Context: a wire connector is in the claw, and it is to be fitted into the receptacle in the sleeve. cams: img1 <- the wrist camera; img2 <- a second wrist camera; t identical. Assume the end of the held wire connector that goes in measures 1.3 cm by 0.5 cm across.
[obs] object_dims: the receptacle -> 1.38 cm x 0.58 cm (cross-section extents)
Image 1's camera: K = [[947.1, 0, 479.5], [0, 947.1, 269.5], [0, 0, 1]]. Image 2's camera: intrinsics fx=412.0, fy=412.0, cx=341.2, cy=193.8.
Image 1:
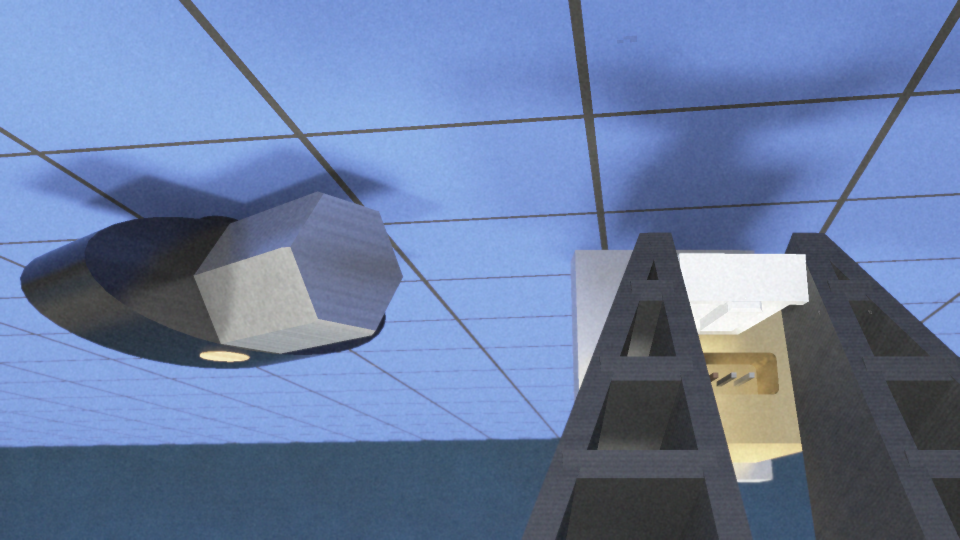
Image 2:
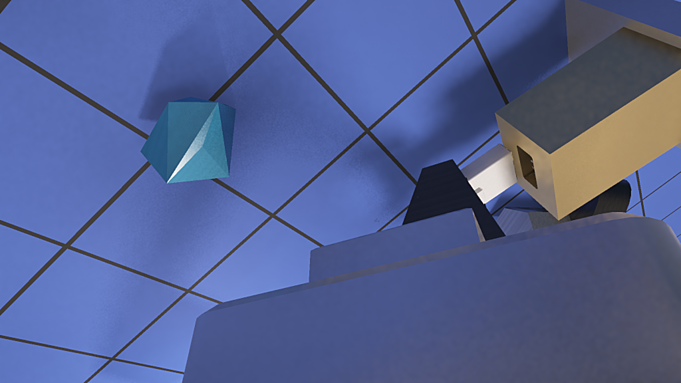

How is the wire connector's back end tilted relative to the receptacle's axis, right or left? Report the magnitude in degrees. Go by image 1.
1 deg right
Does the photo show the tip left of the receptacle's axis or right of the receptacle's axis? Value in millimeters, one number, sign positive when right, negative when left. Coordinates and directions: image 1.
-4.5
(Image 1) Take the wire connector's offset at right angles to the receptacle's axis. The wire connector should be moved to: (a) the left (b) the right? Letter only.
b
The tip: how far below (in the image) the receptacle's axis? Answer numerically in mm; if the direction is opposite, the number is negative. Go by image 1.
-7.8
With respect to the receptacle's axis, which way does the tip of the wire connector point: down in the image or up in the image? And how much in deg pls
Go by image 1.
2 deg up
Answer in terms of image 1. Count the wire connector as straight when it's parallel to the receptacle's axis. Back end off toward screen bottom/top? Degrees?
Toward screen bottom, 2°
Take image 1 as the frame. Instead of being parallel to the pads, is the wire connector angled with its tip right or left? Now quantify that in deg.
1 deg left
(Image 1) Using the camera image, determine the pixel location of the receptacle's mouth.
(727, 373)
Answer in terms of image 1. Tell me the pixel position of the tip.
(692, 316)
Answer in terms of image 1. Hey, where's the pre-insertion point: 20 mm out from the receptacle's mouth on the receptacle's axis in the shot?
(772, 345)
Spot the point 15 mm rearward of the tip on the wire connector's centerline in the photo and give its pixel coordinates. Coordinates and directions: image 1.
(721, 294)
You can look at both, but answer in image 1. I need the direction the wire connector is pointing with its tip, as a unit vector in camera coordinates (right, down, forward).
[-0.02, 0.23, 0.97]
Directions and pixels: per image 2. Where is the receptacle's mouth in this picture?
(527, 167)
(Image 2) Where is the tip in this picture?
(509, 162)
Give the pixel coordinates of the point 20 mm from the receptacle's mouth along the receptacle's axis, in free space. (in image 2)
(460, 211)
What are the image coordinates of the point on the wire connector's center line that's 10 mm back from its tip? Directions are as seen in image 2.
(478, 183)
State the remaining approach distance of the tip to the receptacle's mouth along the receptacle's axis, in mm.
0.3 mm
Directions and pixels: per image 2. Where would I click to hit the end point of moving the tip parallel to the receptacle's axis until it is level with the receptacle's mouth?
(510, 161)
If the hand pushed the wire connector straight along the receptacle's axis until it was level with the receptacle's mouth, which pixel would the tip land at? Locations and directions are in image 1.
(691, 317)
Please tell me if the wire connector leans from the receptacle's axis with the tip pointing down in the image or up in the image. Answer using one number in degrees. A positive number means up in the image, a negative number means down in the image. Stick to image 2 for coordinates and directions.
1
